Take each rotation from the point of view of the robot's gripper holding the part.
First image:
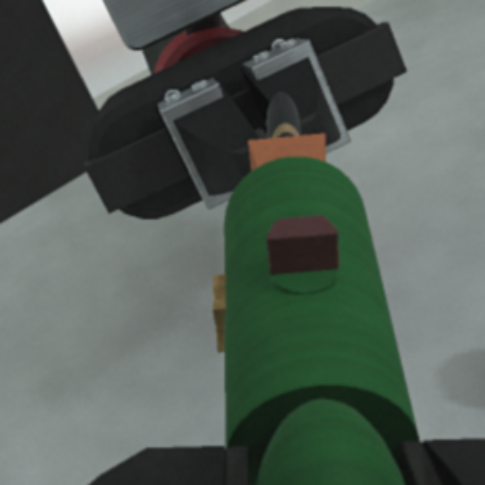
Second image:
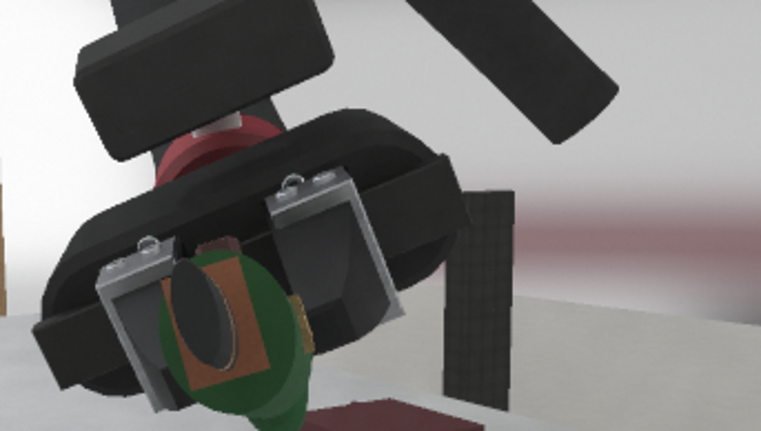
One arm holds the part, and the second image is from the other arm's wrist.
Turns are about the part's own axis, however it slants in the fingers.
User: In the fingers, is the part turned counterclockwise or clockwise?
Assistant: counterclockwise
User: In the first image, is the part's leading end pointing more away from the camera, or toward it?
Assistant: away
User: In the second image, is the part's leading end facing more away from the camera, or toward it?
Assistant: toward
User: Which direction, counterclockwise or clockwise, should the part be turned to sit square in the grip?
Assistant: clockwise
